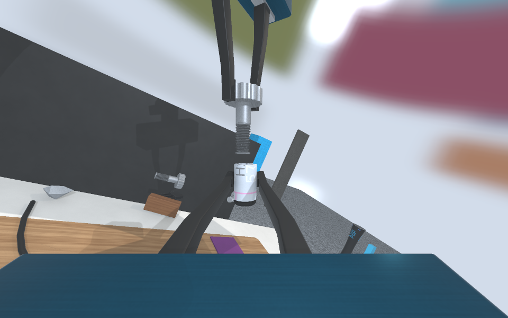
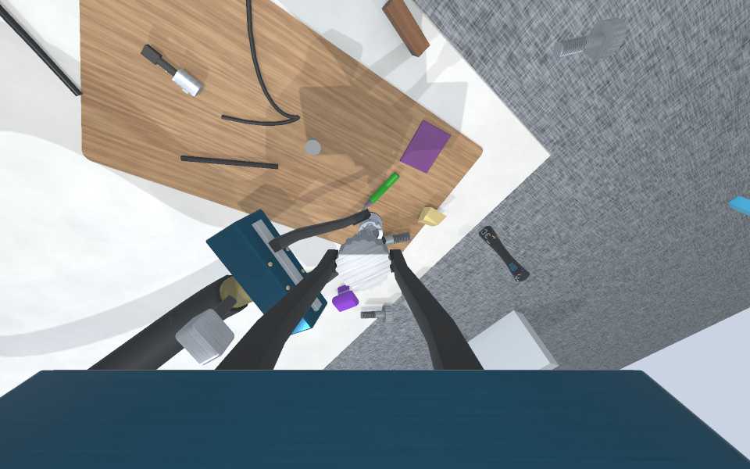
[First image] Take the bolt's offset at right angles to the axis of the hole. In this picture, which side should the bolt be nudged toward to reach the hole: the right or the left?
It should be nudged toward the right.
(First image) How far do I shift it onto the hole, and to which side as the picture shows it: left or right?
3.0 mm to the right
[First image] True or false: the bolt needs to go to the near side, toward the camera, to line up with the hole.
False
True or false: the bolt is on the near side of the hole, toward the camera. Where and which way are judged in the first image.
True
